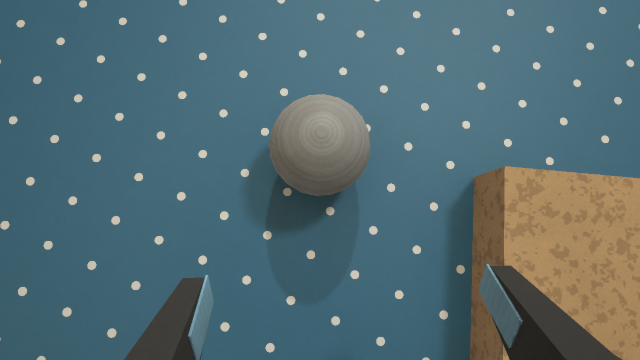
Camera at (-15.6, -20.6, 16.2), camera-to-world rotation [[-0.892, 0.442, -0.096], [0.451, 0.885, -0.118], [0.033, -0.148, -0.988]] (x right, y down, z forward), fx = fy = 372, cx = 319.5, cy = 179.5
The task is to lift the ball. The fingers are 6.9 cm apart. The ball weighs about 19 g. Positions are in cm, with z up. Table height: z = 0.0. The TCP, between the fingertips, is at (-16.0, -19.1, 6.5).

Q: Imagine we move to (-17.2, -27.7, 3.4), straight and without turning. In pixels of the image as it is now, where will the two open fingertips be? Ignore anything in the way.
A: (161, 42) and (351, 39)

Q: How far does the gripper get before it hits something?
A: All the way
